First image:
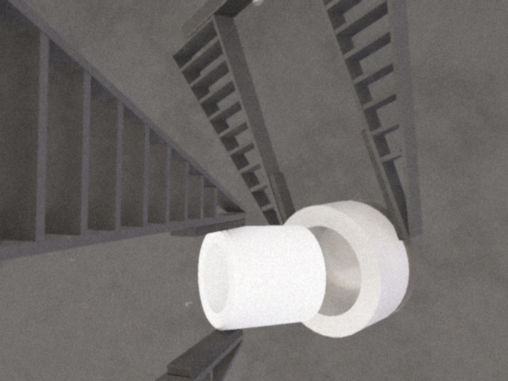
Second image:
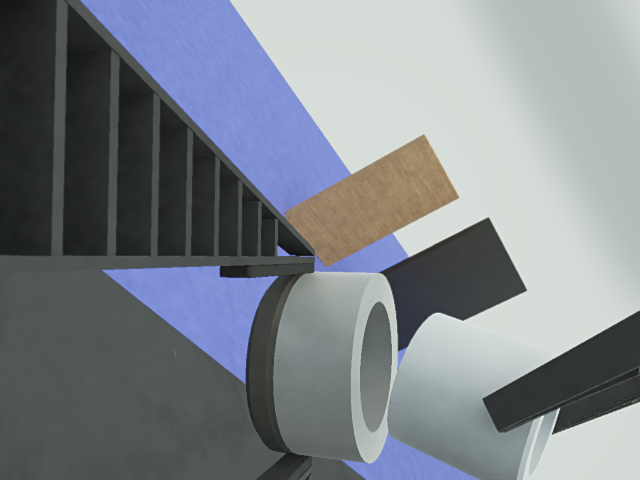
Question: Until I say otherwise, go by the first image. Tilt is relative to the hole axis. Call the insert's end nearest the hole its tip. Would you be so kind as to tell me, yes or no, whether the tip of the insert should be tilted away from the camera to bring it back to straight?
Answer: Yes
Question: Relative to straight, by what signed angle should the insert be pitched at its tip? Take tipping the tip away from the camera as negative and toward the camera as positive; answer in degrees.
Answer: -15°
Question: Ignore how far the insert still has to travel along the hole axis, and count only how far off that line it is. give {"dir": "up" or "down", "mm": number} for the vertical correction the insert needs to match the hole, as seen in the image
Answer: {"dir": "down", "mm": 1.8}
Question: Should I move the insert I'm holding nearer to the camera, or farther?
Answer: I should move it nearer.
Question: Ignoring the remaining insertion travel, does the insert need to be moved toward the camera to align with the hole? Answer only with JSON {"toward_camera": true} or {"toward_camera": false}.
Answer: {"toward_camera": true}
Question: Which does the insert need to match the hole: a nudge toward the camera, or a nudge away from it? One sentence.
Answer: It needs a nudge toward the camera.
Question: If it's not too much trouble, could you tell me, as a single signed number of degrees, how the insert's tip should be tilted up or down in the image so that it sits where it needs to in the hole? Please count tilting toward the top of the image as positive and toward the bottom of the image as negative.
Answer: +11°
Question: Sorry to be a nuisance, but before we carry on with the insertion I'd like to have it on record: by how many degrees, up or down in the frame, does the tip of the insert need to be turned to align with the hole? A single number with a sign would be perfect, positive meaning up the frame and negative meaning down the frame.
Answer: +11°
